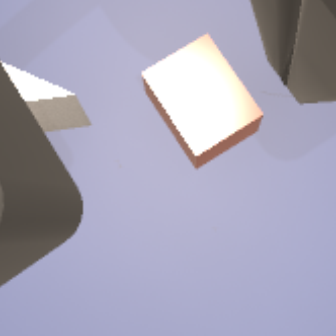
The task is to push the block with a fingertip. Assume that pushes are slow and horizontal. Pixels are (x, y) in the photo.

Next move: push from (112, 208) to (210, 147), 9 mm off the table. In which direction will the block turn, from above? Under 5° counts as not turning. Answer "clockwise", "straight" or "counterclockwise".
counterclockwise
